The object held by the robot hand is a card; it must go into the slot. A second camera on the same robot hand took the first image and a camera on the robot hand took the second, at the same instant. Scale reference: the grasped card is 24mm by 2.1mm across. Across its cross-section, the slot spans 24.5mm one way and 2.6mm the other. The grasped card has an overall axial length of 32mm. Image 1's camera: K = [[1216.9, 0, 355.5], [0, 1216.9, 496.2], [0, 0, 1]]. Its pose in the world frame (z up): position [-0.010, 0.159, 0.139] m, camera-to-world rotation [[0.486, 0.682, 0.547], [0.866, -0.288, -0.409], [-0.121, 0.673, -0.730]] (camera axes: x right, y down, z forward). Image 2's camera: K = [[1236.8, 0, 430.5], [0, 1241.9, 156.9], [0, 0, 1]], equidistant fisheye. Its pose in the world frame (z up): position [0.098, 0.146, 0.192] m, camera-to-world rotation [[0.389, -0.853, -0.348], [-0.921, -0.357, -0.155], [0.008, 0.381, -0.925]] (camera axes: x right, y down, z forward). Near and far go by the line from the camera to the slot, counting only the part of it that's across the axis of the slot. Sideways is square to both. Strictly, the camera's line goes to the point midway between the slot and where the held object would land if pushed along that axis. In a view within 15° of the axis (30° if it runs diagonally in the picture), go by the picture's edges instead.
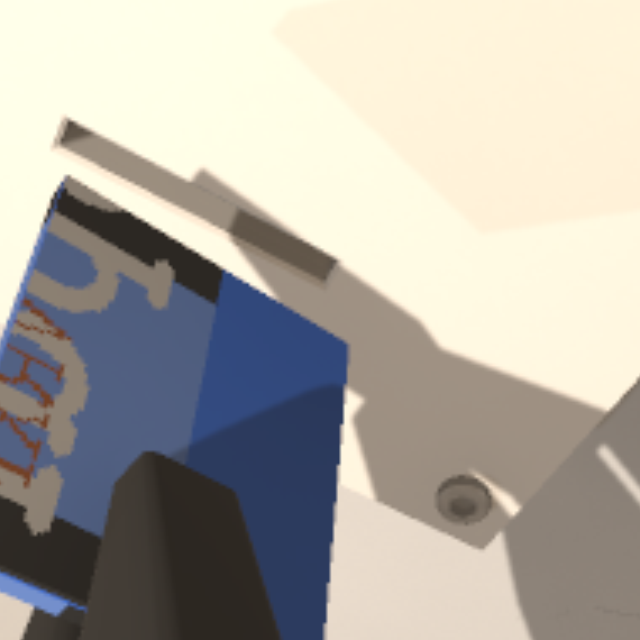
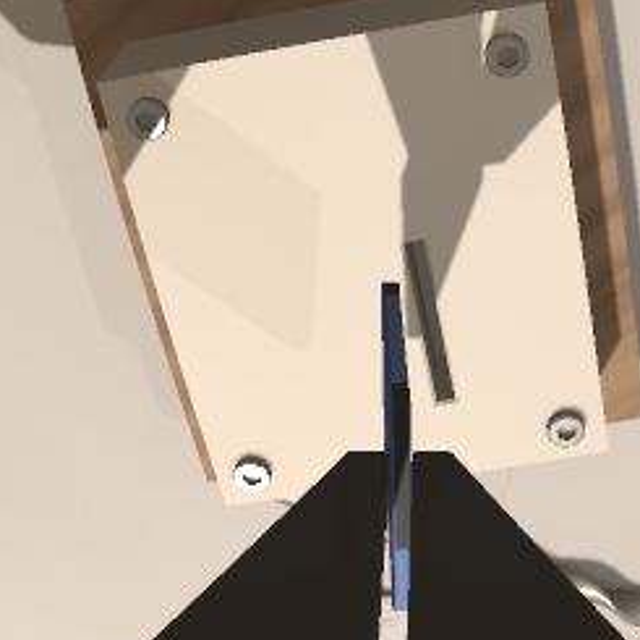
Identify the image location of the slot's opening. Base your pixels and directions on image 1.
(200, 206)
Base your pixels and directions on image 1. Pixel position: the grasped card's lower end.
(209, 271)
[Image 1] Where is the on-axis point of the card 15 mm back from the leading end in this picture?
(178, 419)
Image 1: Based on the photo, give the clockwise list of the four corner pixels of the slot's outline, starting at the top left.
(67, 122), (337, 262), (323, 285), (57, 147)
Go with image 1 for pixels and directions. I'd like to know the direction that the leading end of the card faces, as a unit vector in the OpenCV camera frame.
[0.05, -0.76, 0.65]
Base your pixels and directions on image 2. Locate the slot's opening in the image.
(430, 325)
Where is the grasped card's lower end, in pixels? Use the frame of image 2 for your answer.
(391, 374)
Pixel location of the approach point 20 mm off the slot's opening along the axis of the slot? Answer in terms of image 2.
(431, 410)
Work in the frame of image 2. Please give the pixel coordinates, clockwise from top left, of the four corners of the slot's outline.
(403, 244), (423, 241), (455, 400), (436, 403)
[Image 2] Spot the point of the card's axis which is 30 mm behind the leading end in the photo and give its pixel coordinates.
(400, 503)
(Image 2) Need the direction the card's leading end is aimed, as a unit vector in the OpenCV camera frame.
[-0.06, -0.26, 0.96]
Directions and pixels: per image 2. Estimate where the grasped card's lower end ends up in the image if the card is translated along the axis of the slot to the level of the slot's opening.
(393, 316)
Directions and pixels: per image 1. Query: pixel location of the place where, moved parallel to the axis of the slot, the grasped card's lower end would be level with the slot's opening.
(245, 177)
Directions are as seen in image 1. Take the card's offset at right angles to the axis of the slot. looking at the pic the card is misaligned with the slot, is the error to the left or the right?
to the right
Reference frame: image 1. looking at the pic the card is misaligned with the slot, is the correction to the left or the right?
to the left
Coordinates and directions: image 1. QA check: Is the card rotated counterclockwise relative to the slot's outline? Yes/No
No
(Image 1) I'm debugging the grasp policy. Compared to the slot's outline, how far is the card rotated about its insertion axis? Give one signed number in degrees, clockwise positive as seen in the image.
10°
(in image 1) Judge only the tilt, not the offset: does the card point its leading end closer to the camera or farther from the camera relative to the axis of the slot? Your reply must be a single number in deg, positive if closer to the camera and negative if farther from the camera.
5
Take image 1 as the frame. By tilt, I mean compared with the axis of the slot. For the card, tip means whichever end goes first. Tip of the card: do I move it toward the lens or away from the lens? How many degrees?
Away from the lens, 5°
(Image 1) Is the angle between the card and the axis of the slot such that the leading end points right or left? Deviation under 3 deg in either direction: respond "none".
Left
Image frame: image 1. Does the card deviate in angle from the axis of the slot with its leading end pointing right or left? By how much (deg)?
Left, 6 deg
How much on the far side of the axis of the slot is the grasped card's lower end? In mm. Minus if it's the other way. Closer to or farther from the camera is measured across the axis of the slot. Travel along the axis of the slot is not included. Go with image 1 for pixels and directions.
-4
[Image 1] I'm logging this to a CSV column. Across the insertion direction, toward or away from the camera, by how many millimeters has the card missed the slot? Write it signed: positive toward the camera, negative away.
4
